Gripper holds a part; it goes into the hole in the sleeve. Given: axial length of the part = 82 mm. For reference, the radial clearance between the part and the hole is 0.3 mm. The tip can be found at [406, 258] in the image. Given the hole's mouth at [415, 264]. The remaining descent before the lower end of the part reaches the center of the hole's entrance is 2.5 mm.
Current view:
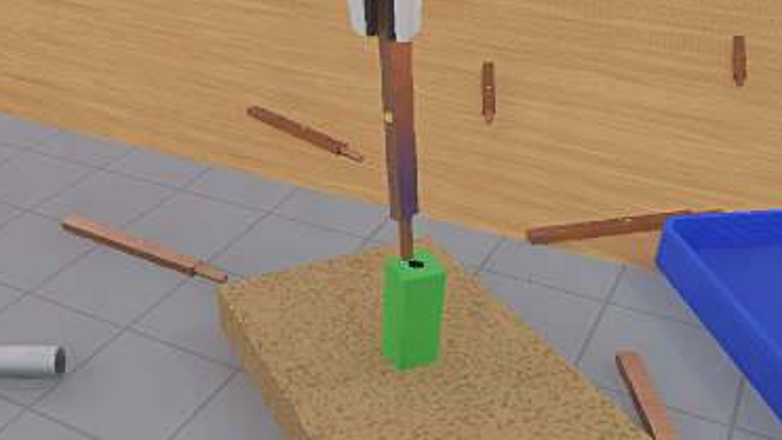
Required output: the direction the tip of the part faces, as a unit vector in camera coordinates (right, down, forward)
[0.13, 0.78, 0.62]
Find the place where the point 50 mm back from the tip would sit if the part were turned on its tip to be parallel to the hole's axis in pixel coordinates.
[419, 70]
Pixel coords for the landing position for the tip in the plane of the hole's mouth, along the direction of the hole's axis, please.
[406, 266]
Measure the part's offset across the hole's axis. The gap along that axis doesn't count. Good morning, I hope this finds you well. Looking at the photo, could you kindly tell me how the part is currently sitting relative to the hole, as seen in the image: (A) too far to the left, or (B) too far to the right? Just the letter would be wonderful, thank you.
A
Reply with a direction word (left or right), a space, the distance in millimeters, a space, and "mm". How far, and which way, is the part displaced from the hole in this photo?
left 2.5 mm
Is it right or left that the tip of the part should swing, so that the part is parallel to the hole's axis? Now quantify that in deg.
Left, 5.6°
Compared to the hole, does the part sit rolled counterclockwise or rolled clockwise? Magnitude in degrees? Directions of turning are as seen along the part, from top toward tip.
Unclear from this view: somewhere between 25.0° clockwise and 39.0° counterclockwise. A closer look or another angle would help.
